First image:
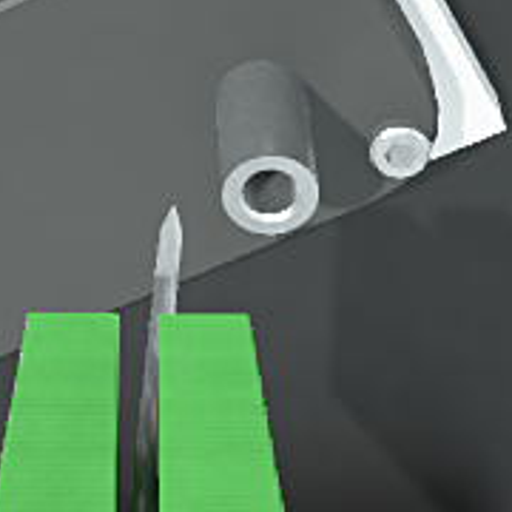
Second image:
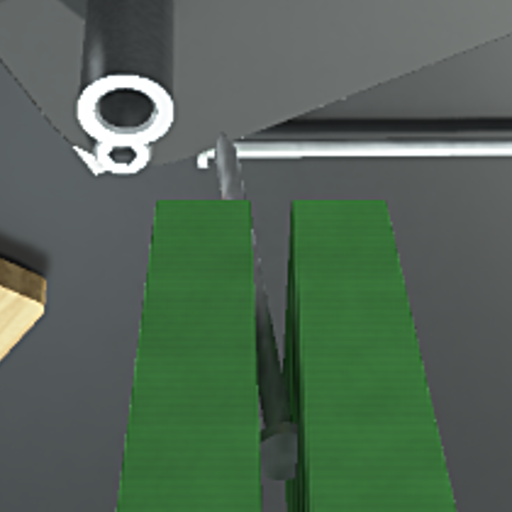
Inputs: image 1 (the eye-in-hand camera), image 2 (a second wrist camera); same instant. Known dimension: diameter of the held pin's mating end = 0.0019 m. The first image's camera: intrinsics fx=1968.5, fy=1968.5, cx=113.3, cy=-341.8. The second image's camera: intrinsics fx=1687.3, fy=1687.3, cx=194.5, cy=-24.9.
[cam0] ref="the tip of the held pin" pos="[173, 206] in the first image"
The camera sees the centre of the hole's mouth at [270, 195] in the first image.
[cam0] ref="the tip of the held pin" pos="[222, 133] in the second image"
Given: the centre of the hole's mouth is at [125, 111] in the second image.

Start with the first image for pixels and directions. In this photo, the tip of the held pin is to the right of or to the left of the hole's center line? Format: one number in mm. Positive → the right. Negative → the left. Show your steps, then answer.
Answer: Tip at [173, 206], hole at [270, 195]
Gap along the axis ≈ 2.2 mm
Pushed straight in, it lands at [173, 190]
Its miss has a component of 96.4 px to the left
Scale that way ≈ 11.55 px/mm
Offset = 96.4 / 11.55 = 8.3 mm
Answer: -8.3
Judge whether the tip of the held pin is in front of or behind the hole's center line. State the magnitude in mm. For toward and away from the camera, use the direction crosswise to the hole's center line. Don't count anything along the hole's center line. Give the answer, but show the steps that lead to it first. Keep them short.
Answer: The first image: tip at [173, 206], hole at [270, 195]
The second image: tip at [222, 133], hole at [125, 111]
Let g be the gap along the axis, d the offset away from the first image's camera, and s the offset to the right in the first image
s ≈ -8.4 mm
In the first image it looks 0.3 mm out along the axis: 0.62 g + 0.78 d + 0.03 s = 0.3
In the second image it looks 1.5 mm out along the axis: 0.68 g - 0.73 d + 0.09 s = 1.5
Solving: g = 2.2 mm, d = -1.0 mm
Answer: In front, 1.0 mm
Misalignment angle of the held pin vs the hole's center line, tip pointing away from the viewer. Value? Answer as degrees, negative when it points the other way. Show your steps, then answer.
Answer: Tip at [173, 206]
20 mm back along its center line: [153, 406]
If it were straight, that would be at [178, 376]
The difference has a component of 31.9 px away from the viewer
At about 10.12 px/mm, that's 31.9 / 10.12 = 3.2 mm
Its tail end leans asin(3.2 / 20) = 9° that way, so its tip points toward the viewer
Answer: -9
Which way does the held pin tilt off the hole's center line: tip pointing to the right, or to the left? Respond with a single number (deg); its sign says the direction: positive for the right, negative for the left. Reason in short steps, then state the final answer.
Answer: Tip at [173, 206]
20 mm back along its center line: [153, 406]
If it were straight, that would be at [178, 376]
The difference has a component of 27.2 px to the left
At about 13.04 px/mm, that's 27.2 / 13.04 = 2.1 mm
Its tail end leans asin(2.1 / 20) = 6° that way, so its tip points to the right
Answer: 6
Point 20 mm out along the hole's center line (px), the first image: [286, 361]
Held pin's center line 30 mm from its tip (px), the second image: [267, 368]
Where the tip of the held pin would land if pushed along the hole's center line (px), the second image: [221, 115]
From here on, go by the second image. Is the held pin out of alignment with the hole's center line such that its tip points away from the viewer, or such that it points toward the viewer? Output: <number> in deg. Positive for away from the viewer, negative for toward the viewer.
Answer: 10
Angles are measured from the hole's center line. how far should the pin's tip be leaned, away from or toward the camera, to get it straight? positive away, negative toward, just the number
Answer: -10°
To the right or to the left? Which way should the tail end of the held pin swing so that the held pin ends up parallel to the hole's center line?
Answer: Left
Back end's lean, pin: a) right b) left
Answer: a
